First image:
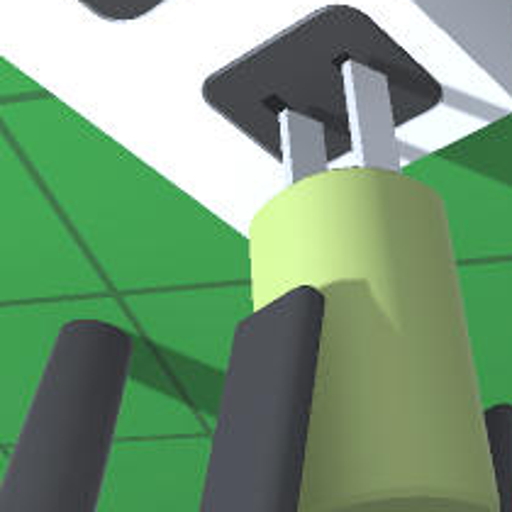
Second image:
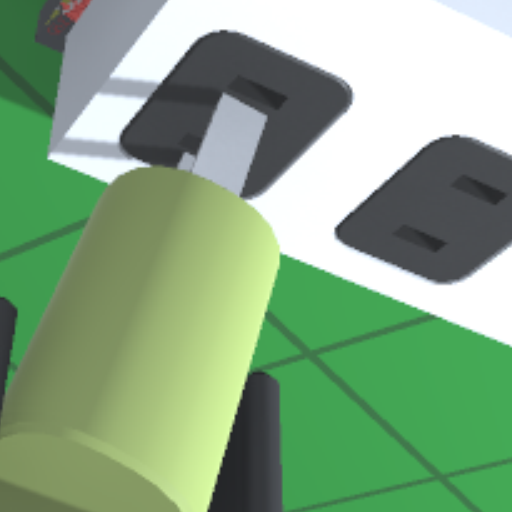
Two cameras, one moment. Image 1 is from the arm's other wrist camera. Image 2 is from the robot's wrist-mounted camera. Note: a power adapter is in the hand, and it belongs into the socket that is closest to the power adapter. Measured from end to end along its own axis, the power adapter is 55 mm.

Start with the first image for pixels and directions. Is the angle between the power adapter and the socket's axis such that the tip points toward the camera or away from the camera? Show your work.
If it were straight, the power adapter would be seen about 46° from end-on
It's seen about 54° from end-on
Its tail end leans 54 - 46 = 8° away from the camera, so its tip points toward the camera
Answer: Toward
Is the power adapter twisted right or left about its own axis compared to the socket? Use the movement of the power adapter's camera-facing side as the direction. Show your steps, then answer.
Across its tip, its midline runs from [313, 85] to [349, 100]
Matched to the socket, that would run from [315, 83] to [347, 101]
So it's rolled about 7° left
Answer: Left
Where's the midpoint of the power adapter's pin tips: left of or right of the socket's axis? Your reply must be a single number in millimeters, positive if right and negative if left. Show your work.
Tip at [331, 92], socket at [320, 94]
Gap along the axis ≈ 1.0 mm
Pushed straight in, it lands at [332, 87]
Its miss has a component of 10.3 px right
Scale that way ≈ 7.57 px/mm
Offset = 10.3 / 7.57 = 1.4 mm
Answer: 1.4
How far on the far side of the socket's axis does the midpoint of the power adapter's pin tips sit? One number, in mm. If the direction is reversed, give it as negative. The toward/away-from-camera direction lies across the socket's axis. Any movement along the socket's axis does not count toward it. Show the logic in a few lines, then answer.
The first image: tip at [331, 92], socket at [320, 94]
The second image: tip at [223, 136], socket at [231, 121]
Let g be the gap along the axis, d the offset away from the first image's camera, and s the offset to the right in the first image
s ≈ 1.4 mm
In the first image it looks -0.4 mm out along the axis: 0.72 g + 0.7 d = -0.4
In the second image it looks 1.9 mm out along the axis: 0.73 g - 0.67 d + 0.12 s = 1.9
Solving: g = 1.0 mm, d = -1.5 mm
Answer: -1.5
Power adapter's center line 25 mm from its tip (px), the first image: [352, 265]
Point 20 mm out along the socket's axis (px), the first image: [301, 212]
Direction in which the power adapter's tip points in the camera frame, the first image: [-0.11, -0.77, 0.63]
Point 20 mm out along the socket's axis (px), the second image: [231, 245]
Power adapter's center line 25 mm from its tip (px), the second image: [168, 277]
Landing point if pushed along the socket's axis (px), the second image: [223, 130]
